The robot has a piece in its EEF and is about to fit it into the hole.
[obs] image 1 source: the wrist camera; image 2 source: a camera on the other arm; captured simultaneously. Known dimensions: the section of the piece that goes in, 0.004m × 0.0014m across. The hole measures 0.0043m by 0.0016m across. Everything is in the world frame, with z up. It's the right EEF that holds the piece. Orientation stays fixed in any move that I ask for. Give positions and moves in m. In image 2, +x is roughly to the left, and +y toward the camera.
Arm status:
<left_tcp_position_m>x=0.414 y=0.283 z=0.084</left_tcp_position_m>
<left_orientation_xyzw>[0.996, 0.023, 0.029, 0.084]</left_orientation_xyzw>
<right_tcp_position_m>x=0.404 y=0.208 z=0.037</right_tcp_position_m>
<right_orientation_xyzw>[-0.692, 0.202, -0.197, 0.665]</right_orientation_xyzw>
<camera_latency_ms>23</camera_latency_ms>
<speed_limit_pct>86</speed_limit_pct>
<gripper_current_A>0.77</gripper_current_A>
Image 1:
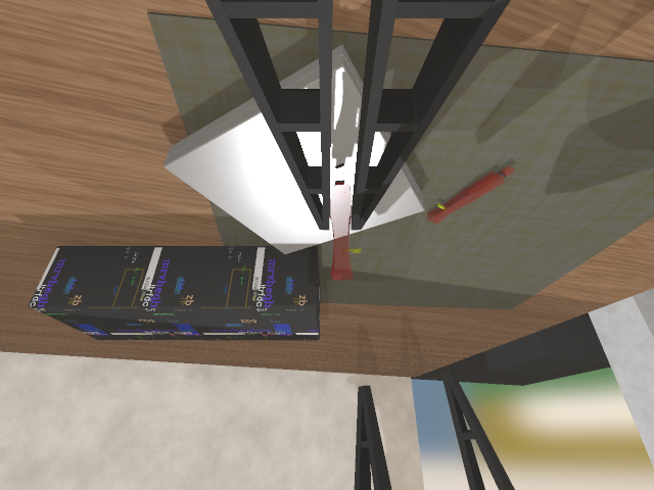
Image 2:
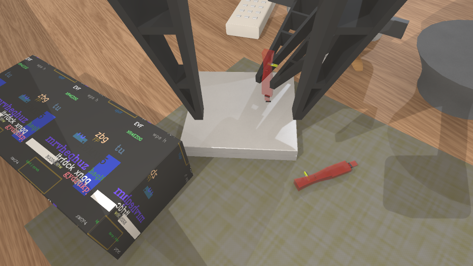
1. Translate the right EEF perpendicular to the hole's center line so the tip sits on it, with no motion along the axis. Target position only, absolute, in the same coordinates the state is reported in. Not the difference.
x=0.403 y=0.207 z=0.037

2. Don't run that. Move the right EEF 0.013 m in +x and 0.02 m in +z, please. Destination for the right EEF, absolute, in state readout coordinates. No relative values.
x=0.417 y=0.208 z=0.057
